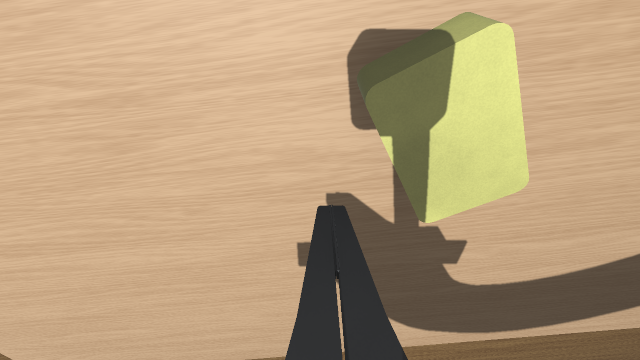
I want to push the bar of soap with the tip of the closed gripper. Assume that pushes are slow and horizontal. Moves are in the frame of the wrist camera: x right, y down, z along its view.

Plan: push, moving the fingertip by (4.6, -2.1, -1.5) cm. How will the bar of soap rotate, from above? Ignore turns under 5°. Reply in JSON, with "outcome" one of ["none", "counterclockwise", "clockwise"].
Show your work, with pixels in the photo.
The push goes from (330, 208) to (430, 166).
In the photo, it goes mostly right.
The center of mass is at (445, 132). Projected to the push's height, it's at (451, 140).
The push's line passes below the center of mass.
Pushing right, below the center of mass, turns it counterclockwise.
Answer: {"outcome": "counterclockwise"}

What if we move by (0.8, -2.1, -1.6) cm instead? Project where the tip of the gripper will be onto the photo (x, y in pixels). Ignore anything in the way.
(349, 166)
